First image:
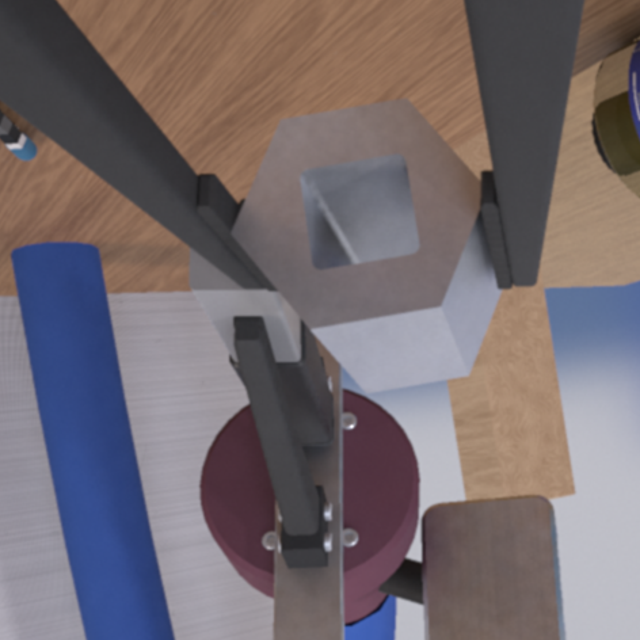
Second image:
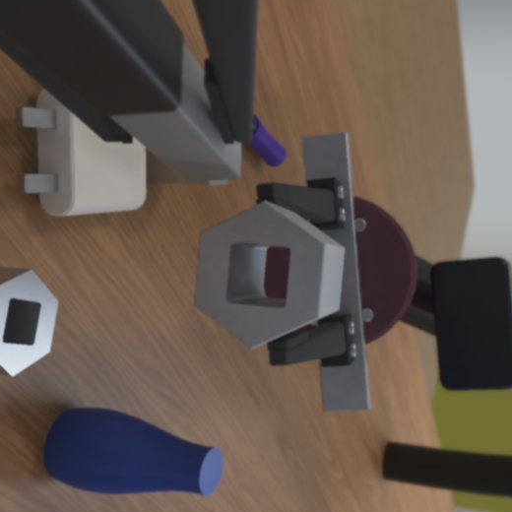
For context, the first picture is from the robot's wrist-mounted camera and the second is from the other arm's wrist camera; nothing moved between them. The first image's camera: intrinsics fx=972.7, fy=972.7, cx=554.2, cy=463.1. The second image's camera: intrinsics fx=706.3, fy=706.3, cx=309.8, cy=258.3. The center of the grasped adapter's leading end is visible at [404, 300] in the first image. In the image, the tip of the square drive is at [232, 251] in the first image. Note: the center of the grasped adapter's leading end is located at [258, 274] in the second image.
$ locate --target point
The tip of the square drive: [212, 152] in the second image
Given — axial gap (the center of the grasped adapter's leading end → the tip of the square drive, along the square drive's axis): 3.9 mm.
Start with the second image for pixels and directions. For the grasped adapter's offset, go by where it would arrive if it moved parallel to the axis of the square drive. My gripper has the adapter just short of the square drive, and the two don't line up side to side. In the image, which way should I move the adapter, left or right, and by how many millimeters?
Left, 9 mm
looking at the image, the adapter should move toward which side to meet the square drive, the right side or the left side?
the left side
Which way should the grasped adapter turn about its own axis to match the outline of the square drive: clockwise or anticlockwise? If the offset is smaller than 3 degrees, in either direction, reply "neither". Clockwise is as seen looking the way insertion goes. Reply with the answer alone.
clockwise
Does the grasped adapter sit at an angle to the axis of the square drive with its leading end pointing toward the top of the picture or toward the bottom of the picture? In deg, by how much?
down, 9 degrees
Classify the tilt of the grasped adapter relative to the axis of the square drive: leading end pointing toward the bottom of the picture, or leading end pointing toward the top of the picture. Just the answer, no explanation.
down
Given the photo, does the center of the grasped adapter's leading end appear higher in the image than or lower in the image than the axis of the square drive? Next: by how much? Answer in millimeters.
lower, 26 mm
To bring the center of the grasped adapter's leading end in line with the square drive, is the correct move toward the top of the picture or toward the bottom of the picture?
up
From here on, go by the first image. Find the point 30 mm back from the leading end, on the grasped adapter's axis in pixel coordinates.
[364, 220]
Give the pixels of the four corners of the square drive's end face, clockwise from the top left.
[190, 213], [274, 213], [274, 290], [189, 290]
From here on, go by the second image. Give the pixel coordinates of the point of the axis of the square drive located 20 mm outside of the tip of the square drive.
[236, 178]
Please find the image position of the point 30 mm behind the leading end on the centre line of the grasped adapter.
[287, 273]
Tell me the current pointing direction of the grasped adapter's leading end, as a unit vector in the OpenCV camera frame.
[-0.17, -0.01, -0.98]
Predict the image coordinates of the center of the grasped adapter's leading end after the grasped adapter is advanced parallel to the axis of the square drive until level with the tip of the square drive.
[253, 271]
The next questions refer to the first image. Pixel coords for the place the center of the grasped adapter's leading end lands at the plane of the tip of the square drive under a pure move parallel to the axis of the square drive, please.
[404, 308]
